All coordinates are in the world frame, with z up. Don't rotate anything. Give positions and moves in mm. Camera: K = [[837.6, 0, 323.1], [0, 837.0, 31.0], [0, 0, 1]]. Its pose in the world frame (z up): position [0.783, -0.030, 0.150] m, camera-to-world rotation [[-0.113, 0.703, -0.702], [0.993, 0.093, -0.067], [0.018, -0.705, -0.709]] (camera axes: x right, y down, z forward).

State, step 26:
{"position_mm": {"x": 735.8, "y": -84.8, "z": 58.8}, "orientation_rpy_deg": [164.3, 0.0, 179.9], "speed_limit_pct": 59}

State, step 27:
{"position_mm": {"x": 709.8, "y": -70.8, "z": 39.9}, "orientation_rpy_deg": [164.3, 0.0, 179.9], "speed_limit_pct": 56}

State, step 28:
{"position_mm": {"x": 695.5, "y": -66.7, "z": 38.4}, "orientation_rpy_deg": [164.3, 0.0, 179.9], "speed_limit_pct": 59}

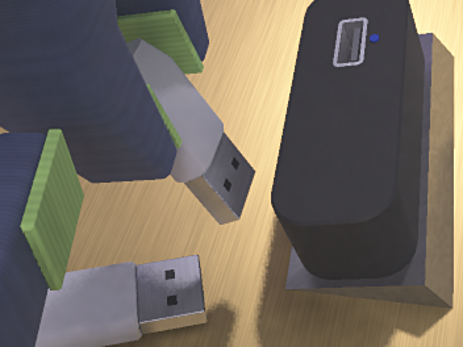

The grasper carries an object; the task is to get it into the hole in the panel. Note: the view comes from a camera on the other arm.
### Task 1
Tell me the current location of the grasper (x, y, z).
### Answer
{"x": 695.5, "y": -66.7, "z": 38.4}
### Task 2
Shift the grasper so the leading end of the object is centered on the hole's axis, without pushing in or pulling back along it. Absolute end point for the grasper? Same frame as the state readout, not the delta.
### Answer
{"x": 655.5, "y": -50.7, "z": 43.1}
